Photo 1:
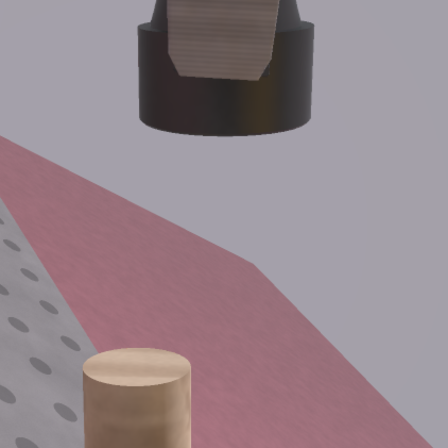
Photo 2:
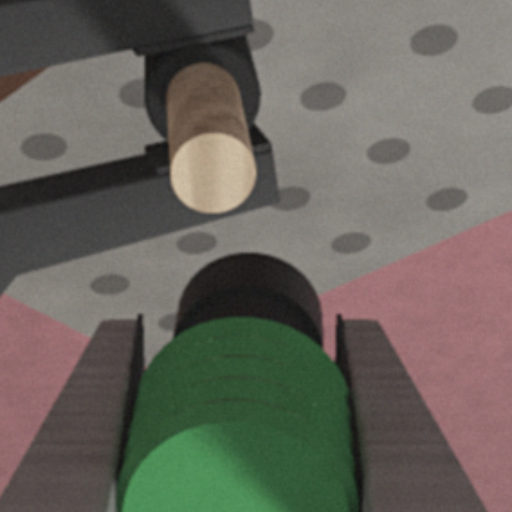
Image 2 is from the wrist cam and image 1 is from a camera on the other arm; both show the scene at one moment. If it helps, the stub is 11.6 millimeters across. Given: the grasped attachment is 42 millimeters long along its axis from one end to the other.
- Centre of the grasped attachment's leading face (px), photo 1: (224,119)
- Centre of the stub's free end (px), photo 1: (136,365)
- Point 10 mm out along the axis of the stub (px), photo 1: (135,275)
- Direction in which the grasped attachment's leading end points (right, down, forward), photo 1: [0.02, 0.95, 0.30]
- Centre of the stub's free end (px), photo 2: (213,173)
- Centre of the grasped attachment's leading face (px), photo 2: (249,317)
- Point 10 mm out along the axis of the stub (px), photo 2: (217,200)
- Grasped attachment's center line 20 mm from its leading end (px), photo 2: (244,402)
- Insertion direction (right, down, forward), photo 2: [-0.07, -0.30, 0.95]
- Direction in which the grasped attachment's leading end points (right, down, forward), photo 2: [0.04, -0.31, 0.95]
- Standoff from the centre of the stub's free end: 26 mm
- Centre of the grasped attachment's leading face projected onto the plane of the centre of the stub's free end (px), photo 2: (236,233)
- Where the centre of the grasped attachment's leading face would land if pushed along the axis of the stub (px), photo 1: (222,359)
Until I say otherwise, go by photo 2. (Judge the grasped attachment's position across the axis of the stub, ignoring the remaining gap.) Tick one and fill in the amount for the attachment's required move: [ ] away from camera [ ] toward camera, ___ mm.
Toward camera, 9 mm
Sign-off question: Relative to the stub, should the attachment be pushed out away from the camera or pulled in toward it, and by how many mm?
In toward the camera, 9 mm
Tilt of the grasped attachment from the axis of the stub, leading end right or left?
Right
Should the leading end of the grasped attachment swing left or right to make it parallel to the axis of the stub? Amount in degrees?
6° left
